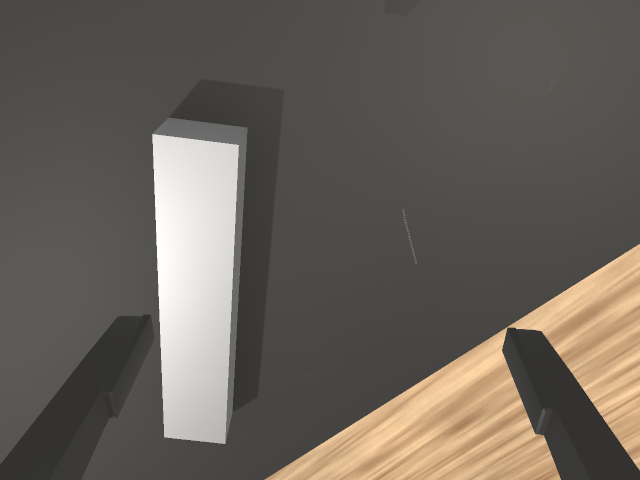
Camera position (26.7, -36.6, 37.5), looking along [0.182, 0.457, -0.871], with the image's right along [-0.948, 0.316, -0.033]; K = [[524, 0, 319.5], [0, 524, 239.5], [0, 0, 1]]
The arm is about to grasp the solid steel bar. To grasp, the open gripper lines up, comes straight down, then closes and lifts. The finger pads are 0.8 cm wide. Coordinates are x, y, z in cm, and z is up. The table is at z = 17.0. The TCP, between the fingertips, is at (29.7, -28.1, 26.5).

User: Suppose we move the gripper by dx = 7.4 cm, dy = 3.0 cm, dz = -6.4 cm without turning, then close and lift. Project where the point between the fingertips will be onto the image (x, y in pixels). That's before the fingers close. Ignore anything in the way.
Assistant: (187, 327)

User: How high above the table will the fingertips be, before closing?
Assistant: 3.2 cm

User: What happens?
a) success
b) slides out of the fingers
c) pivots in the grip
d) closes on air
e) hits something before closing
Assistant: d
